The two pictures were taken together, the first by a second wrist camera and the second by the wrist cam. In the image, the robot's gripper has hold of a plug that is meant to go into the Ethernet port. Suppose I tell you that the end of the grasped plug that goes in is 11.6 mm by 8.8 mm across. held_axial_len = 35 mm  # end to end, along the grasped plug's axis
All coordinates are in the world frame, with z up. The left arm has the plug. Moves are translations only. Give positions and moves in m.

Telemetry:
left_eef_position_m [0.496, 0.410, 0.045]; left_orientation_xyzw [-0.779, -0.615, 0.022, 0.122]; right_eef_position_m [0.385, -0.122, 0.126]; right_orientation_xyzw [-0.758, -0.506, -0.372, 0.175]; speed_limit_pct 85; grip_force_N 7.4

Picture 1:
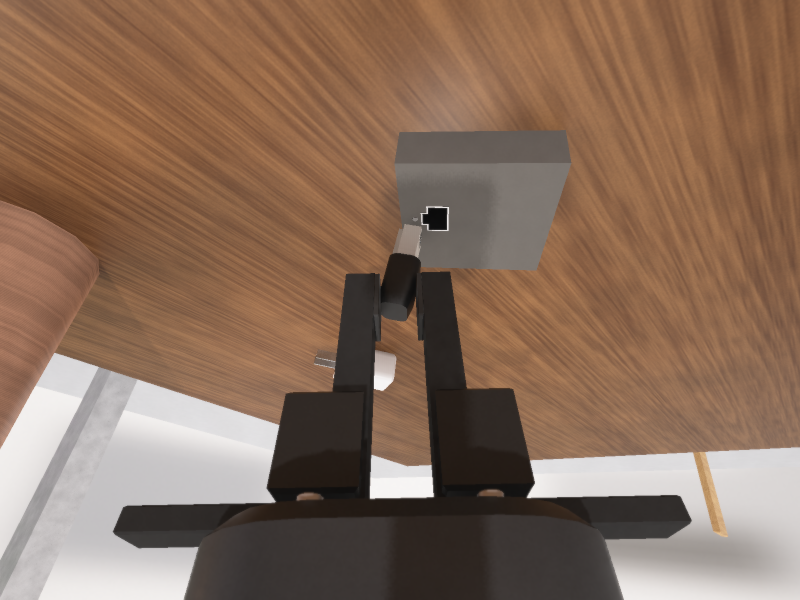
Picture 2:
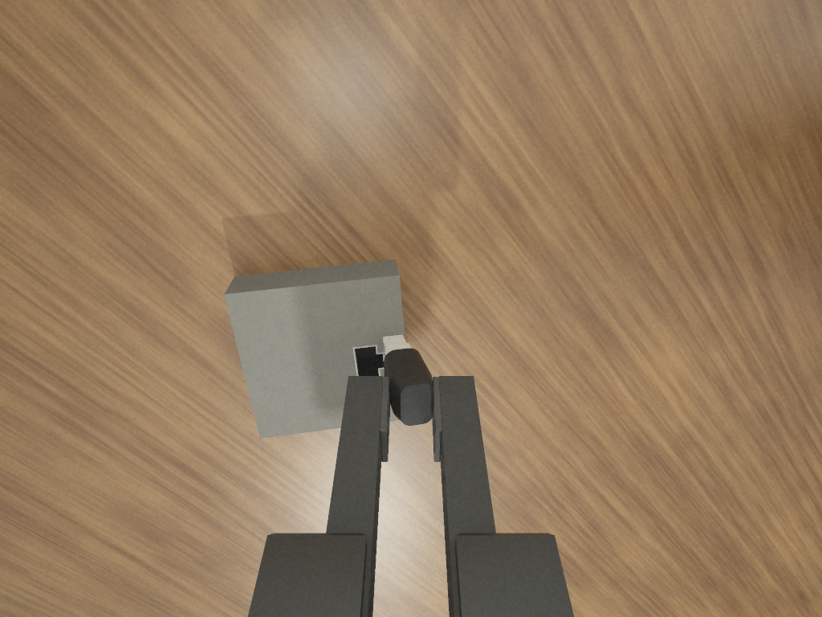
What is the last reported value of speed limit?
85%
